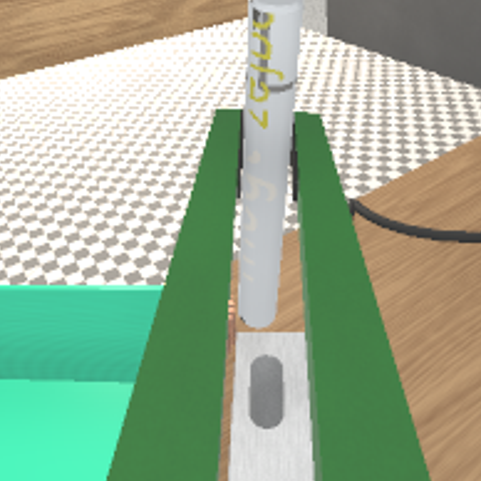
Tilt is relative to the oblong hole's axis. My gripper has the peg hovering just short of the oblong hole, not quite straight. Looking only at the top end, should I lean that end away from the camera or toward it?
Away from the camera.
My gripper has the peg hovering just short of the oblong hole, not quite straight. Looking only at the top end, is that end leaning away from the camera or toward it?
Toward the camera.
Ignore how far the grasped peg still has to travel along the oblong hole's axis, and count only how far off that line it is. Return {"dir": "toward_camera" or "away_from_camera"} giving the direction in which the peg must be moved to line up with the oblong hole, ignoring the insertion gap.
{"dir": "away_from_camera"}
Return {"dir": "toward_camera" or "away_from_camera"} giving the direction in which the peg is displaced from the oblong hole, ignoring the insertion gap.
{"dir": "toward_camera"}
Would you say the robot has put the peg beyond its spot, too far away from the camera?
No
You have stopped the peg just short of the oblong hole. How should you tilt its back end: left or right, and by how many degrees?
Left, 5.4°
